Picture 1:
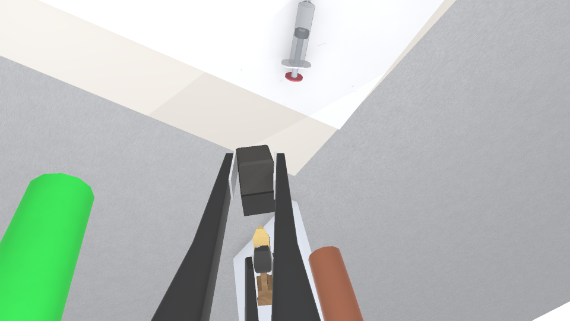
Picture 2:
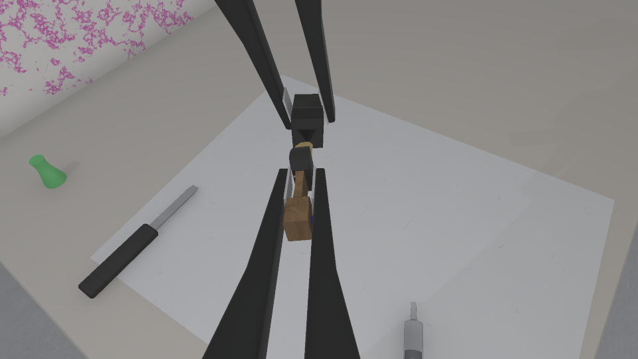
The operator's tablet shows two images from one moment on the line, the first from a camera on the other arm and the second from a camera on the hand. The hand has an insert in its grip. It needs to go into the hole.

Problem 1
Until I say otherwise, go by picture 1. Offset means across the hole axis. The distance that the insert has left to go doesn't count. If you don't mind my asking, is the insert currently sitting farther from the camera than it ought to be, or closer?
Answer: closer
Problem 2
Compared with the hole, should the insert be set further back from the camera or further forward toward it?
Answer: Further back
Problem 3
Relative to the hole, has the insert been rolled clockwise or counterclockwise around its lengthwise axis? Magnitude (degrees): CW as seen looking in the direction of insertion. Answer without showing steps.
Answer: counterclockwise, 7°
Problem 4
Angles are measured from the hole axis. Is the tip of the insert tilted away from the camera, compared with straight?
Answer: No
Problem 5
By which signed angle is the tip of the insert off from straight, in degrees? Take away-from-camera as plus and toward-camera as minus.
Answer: -3°
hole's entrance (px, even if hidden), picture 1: (258, 204)
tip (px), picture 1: (260, 227)
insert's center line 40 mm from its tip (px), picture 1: (265, 289)
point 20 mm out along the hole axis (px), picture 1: (261, 240)
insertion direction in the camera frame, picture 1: [-0.03, -0.88, -0.48]
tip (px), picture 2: (305, 143)
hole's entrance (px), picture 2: (307, 134)
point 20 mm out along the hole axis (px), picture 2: (304, 162)
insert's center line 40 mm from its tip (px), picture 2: (299, 217)
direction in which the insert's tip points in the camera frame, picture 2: [0.02, -0.66, 0.75]
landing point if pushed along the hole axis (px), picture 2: (306, 130)
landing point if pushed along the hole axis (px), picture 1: (258, 207)
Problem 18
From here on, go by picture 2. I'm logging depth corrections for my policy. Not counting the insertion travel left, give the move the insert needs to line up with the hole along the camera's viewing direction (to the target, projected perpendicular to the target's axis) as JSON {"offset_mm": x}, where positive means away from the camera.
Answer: {"offset_mm": 2.2}
